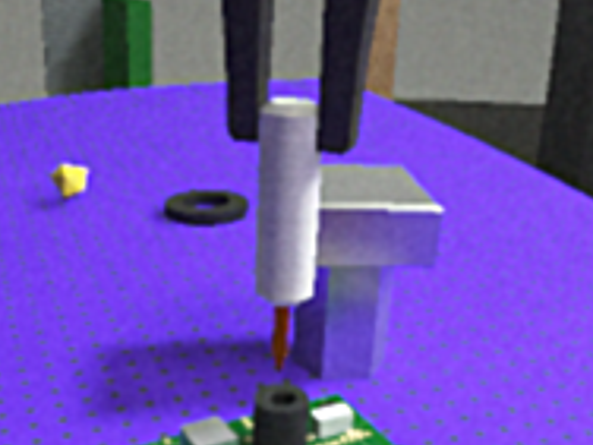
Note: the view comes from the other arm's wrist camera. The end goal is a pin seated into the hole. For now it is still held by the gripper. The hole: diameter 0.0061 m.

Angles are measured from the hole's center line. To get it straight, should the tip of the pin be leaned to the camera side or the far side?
Lean it 2° to the far side.
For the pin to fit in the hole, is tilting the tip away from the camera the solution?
Yes
